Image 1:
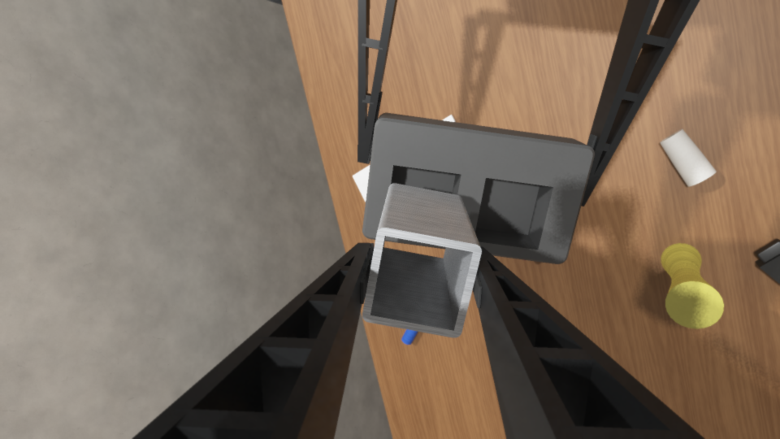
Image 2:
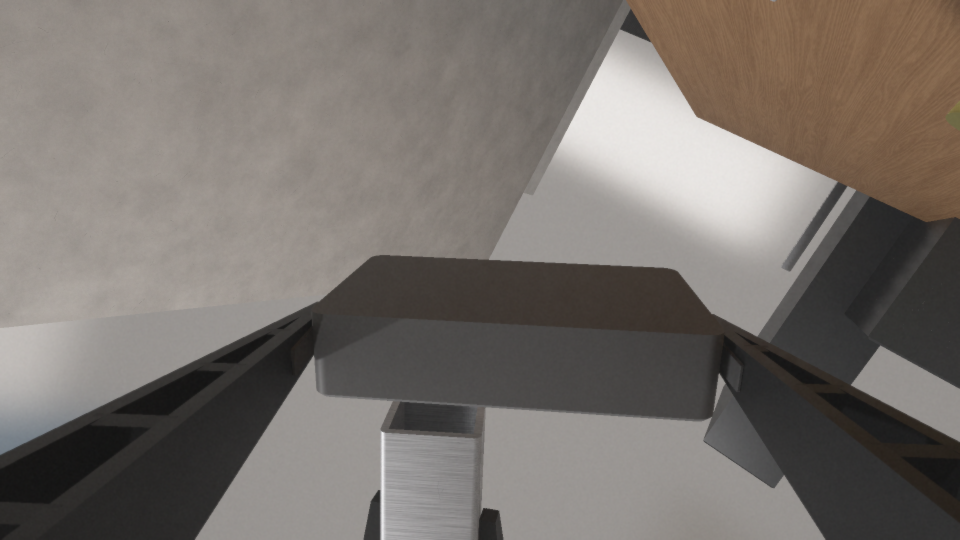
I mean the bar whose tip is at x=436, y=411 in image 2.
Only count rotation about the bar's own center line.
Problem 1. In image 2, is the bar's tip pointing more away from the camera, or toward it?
Toward

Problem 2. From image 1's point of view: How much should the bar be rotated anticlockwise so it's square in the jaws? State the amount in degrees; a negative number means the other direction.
9
